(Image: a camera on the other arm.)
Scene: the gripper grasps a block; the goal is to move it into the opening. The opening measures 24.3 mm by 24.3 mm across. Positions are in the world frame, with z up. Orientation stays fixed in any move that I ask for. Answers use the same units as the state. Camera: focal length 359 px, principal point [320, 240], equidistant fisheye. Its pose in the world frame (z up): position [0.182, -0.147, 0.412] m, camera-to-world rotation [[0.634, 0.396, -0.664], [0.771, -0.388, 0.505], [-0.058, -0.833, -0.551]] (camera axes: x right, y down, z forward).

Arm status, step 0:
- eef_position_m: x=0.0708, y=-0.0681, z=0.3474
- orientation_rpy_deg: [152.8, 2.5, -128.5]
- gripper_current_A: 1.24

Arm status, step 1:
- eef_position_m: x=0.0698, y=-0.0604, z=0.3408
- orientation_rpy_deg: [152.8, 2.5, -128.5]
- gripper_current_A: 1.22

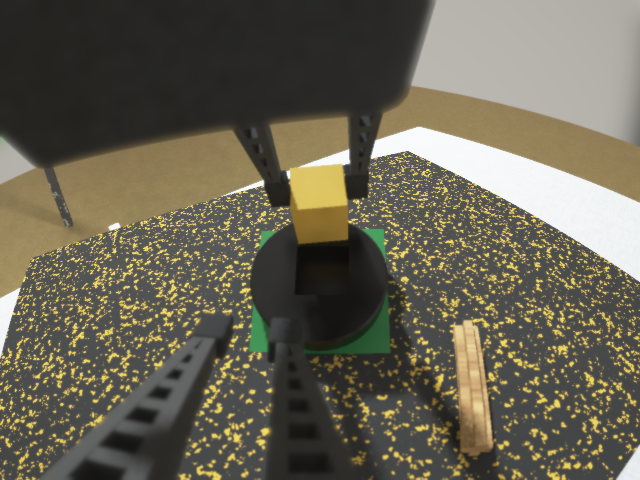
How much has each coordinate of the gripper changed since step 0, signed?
x=-0.0010, y=0.0077, z=-0.0066

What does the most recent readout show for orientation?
[152.8, 2.5, -128.5]
